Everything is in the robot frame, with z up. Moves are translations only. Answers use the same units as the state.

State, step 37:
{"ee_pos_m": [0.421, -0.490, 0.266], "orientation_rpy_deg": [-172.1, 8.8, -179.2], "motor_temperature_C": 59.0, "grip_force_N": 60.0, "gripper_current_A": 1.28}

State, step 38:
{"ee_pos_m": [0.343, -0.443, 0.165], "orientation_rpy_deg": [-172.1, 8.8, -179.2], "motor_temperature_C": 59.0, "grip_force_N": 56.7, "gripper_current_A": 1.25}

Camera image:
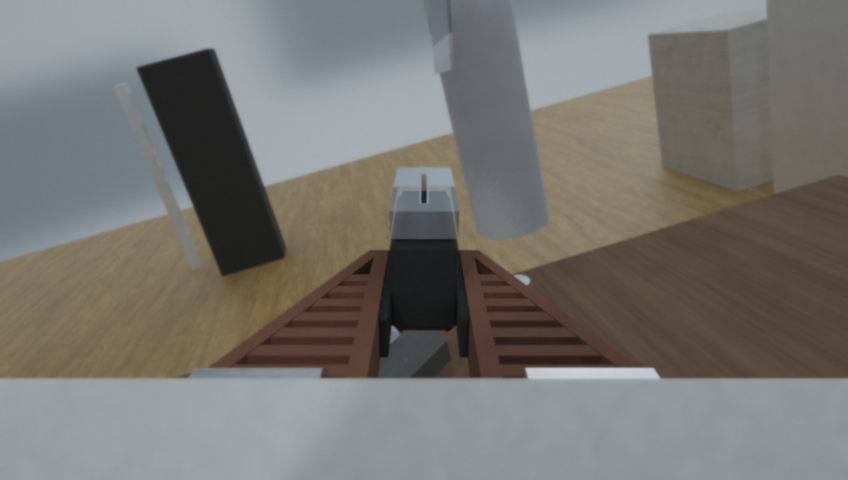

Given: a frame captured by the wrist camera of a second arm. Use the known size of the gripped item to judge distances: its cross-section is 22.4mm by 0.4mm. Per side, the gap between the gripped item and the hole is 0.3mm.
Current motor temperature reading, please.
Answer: 59.0 C

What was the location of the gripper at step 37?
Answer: [0.421, -0.490, 0.266]

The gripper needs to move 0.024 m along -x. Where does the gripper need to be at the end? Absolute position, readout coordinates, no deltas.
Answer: [0.319, -0.443, 0.165]
